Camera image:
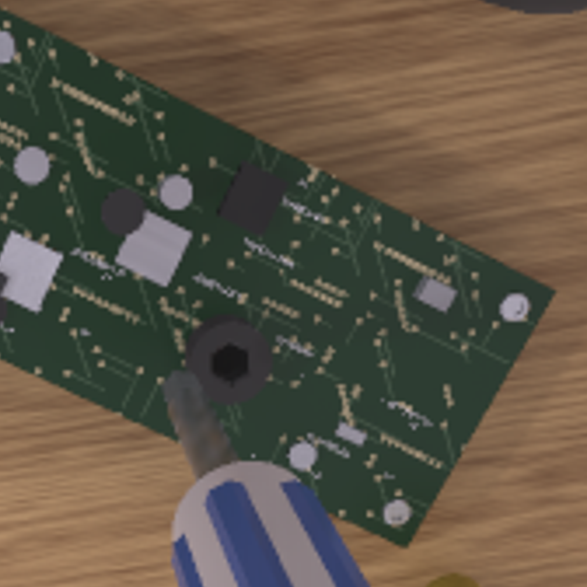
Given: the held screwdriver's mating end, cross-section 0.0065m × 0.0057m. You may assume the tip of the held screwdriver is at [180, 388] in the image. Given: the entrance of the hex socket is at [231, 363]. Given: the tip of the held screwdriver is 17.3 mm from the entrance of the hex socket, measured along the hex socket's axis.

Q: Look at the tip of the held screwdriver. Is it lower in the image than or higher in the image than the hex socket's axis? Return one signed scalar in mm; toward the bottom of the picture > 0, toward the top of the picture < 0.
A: 1
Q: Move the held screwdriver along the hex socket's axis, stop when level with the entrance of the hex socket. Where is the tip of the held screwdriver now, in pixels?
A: [169, 368]
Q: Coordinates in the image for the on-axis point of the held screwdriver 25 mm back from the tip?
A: [204, 441]
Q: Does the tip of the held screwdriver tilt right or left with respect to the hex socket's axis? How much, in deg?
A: 2 degrees left
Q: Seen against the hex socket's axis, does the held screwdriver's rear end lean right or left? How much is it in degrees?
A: 2 degrees right
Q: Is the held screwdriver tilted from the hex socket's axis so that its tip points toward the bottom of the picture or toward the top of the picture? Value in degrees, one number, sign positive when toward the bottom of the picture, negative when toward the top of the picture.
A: -6
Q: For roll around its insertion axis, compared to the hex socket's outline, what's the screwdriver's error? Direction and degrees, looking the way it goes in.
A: Counterclockwise 17°
